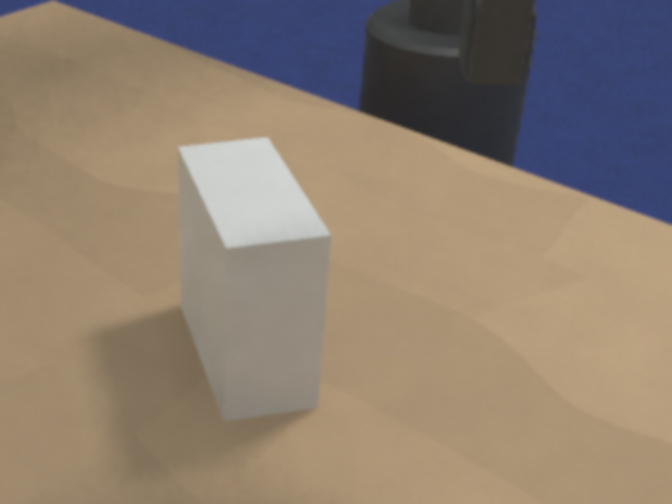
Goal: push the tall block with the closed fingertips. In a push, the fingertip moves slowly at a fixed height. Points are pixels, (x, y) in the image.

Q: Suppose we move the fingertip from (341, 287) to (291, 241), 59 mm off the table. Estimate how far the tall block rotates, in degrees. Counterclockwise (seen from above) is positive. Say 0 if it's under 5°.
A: 0
